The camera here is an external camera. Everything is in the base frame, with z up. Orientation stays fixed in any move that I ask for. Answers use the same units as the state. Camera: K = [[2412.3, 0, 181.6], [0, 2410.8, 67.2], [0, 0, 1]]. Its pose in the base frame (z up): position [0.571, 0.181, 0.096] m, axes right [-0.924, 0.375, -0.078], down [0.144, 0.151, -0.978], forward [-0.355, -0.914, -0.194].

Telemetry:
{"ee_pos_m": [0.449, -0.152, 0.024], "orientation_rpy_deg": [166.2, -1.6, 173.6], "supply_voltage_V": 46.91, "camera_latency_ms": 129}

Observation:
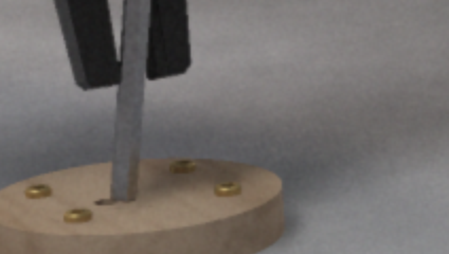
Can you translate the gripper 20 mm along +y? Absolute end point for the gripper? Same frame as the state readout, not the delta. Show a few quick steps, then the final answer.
Now at [0.449, -0.152, 0.024]
Move by [0.000, 0.020, 0.000]
x: 0.449 + 0.000 = 0.449
y: -0.152 + 0.020 = -0.132
z: 0.024 + 0.000 = 0.024
Final answer: [0.449, -0.132, 0.024]
